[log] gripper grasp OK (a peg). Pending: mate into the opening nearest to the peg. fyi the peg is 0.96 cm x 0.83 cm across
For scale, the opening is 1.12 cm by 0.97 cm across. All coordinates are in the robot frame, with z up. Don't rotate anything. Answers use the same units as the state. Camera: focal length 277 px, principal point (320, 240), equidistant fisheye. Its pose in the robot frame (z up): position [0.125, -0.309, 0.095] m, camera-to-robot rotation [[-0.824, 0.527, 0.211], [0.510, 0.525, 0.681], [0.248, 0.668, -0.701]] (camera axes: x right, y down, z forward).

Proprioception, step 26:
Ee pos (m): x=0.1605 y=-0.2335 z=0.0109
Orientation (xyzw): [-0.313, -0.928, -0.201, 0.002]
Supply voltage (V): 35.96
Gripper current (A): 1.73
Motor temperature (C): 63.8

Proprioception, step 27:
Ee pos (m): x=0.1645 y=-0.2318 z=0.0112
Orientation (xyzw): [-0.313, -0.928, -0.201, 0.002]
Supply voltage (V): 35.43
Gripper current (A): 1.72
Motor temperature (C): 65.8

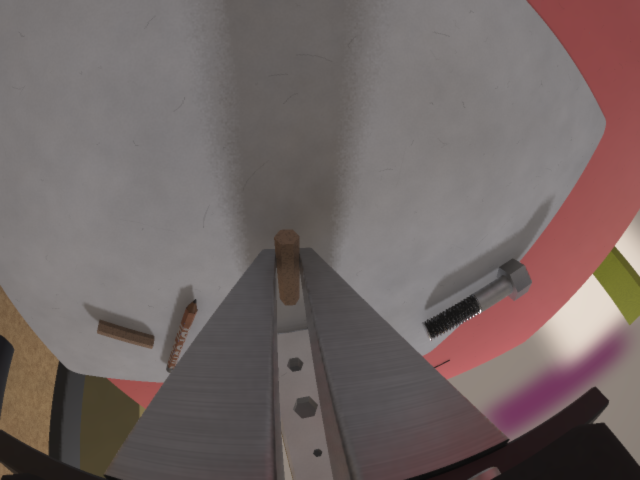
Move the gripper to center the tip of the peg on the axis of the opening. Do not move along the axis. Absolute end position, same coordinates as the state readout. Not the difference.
x=0.1644 y=-0.2317 z=0.0211

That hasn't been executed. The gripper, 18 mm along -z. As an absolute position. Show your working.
Now at x=0.1645 y=-0.2318 z=0.0112
Move by x=0.0000 y=0.0000 z=-0.0180
x: 0.1645 + 0.0000 = 0.1645
y: -0.2318 + 0.0000 = -0.2318
z: 0.0112 - 0.0180 = -0.0068
=> x=0.1645 y=-0.2318 z=-0.0068

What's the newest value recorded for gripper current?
1.72 A
